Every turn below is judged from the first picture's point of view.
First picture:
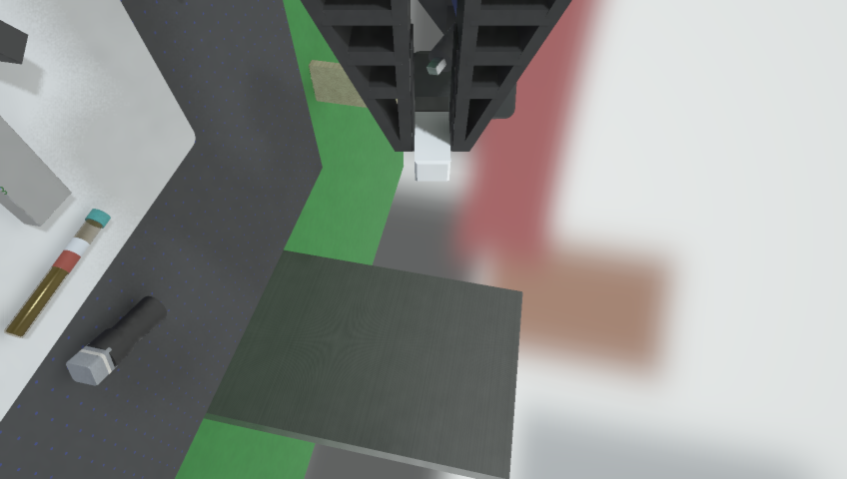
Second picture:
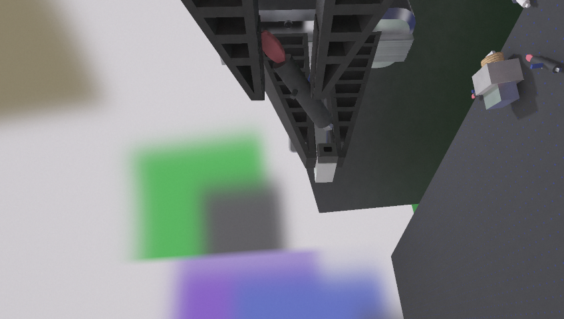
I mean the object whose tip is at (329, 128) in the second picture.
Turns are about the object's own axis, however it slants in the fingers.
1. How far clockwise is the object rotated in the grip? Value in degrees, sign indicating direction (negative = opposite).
-23
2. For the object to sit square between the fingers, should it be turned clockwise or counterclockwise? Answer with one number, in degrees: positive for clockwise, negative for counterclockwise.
23
